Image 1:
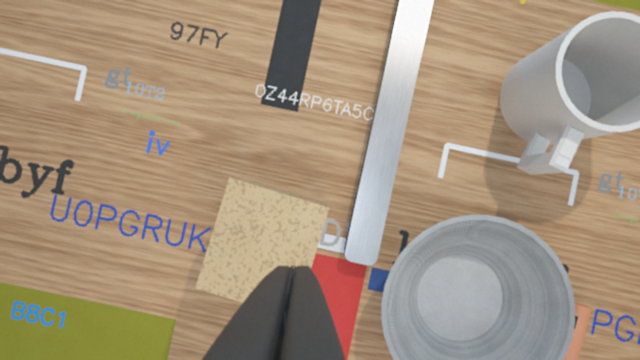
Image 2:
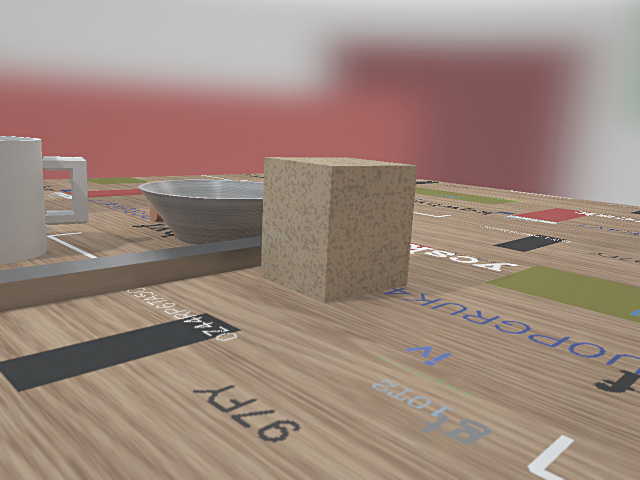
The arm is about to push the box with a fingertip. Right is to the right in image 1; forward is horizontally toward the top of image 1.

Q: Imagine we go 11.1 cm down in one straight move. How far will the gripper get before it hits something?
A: All the way
